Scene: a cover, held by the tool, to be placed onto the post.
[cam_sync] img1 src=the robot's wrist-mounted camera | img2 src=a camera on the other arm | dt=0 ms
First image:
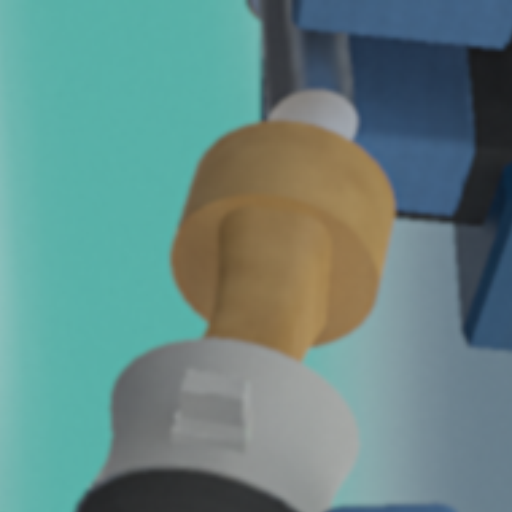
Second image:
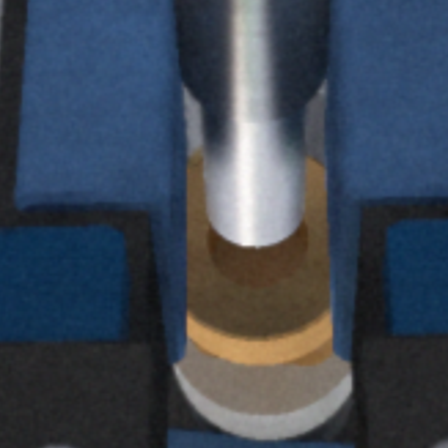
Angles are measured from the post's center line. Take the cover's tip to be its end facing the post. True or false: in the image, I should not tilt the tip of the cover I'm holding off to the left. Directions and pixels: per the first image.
False
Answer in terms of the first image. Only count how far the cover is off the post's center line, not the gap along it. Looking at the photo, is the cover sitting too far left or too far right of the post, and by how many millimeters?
Too far left, 2.1 mm
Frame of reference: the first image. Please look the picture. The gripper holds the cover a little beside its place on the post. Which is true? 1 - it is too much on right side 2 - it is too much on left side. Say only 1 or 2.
2
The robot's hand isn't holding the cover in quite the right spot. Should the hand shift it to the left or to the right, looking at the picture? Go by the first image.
It should shift it to the right.
